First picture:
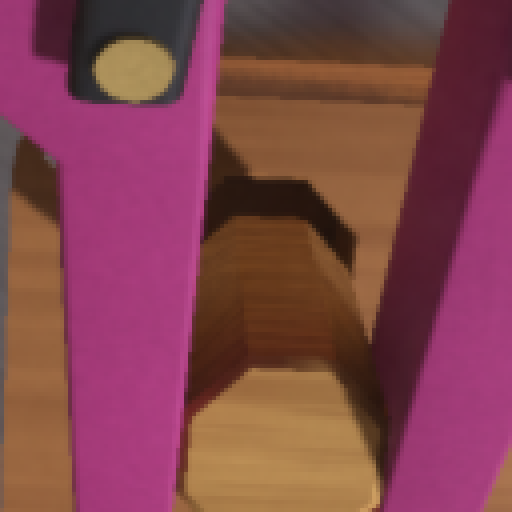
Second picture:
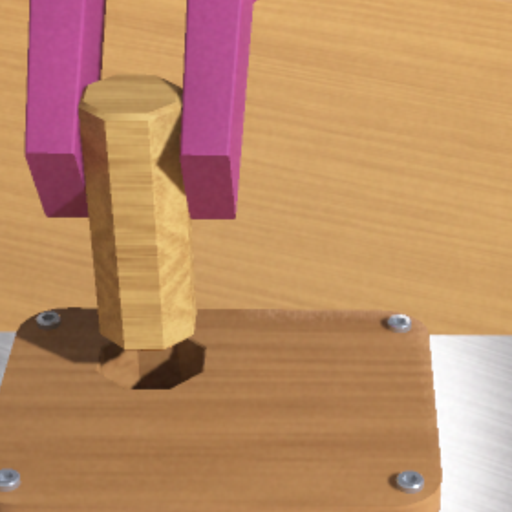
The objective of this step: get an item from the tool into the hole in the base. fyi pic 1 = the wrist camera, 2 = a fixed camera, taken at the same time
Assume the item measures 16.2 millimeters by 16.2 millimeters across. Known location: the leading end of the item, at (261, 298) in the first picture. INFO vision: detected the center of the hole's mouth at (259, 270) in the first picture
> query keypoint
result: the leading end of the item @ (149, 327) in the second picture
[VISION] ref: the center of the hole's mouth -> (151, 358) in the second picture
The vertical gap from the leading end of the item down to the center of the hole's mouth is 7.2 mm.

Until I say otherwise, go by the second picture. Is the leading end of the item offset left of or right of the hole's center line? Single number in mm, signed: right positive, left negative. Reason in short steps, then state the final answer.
Tip at (149, 327), hole at (151, 358)
Gap along the axis ≈ 7.2 mm
Pushed straight in, it lands at (151, 361)
Its miss has a component of 0.5 px left
Scale that way ≈ 5.65 px/mm
Offset = 0.5 / 5.65 = 0.1 mm
Answer: -0.1
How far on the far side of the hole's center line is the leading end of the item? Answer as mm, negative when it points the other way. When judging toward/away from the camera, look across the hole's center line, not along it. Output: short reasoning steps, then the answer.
The second picture: tip at (149, 327), hole at (151, 358)
The first picture: tip at (261, 298), hole at (259, 270)
Let g be the gap along the axis, d the offset away from the second picture's camera, and s the offset to the right in the second picture
s ≈ -0.1 mm
In the second picture it looks 5.5 mm out along the axis: 0.83 g + 0.56 d = 5.5
In the first picture it looks 2.7 mm out along the axis: 0.27 g - 0.96 d + 0.09 s = 2.7
Solving: g = 7.2 mm, d = -0.8 mm
Answer: -0.8
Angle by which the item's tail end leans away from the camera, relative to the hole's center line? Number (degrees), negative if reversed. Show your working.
Tip at (149, 327)
30 mm back along its center line: (137, 174)
If it were straight, that would be at (137, 174)
The difference has a component of 0.0 px away from the camera
At about 2.86 px/mm, that's 0.0 / 2.86 = 0.0 mm
Its tail end leans asin(0.0 / 30) = 0° that way
Answer: 0
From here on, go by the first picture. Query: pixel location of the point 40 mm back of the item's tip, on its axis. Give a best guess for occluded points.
(279, 441)
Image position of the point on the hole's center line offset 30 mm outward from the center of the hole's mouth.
(271, 364)
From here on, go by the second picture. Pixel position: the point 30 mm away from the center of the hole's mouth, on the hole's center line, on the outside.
(141, 210)
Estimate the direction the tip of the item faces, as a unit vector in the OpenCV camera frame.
[-0.03, 0.80, 0.60]
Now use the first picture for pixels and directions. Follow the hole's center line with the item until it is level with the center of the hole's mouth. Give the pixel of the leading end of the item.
(258, 278)
